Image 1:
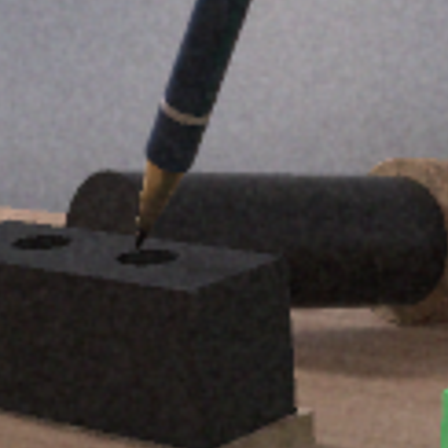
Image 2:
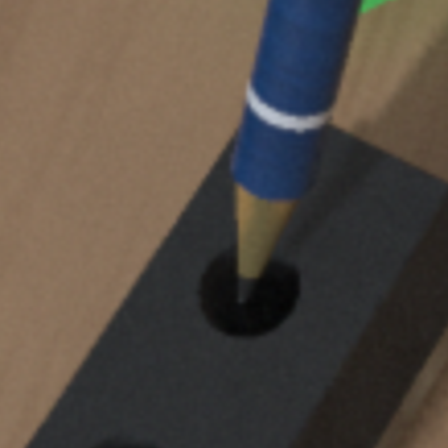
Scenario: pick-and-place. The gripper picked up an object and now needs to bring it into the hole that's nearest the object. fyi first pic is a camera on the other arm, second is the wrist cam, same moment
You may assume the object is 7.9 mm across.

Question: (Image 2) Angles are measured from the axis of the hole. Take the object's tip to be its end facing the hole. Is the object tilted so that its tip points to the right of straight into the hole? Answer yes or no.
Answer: no
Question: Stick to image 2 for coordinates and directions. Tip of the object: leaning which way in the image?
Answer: Left
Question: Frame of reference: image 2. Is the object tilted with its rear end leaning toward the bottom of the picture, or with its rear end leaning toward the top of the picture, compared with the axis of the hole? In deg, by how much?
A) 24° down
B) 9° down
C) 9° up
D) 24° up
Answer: D
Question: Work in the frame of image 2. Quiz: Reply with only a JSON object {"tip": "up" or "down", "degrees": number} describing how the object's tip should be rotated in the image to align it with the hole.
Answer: {"tip": "up", "degrees": 24}
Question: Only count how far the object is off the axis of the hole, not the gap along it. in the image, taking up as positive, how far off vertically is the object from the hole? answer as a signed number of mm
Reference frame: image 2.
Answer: -1.7 mm
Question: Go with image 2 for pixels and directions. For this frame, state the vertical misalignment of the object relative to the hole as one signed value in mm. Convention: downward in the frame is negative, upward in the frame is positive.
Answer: -1.7 mm
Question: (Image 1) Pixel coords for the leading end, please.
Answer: [137, 247]
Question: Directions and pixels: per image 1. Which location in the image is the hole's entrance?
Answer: [147, 257]
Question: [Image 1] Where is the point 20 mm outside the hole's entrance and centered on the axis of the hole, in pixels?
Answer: [139, 132]
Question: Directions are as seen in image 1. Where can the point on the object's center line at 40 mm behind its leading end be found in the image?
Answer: [208, 43]
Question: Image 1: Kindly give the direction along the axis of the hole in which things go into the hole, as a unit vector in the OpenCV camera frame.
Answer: [0.06, 1.00, 0.04]
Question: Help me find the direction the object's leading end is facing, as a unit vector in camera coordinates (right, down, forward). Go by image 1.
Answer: [-0.25, 0.85, 0.46]
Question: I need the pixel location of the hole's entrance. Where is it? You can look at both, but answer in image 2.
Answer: [249, 289]
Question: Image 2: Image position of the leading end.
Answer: [242, 300]
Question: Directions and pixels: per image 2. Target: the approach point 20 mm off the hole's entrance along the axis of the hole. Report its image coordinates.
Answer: [197, 217]
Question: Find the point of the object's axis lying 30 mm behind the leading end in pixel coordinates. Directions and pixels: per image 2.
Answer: [296, 79]
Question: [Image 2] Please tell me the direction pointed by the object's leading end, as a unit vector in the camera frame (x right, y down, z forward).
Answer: [-0.32, 0.69, 0.65]
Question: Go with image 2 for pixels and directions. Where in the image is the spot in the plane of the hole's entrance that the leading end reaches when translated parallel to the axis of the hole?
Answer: [245, 305]
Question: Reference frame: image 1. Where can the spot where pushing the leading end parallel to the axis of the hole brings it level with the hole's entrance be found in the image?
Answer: [137, 257]
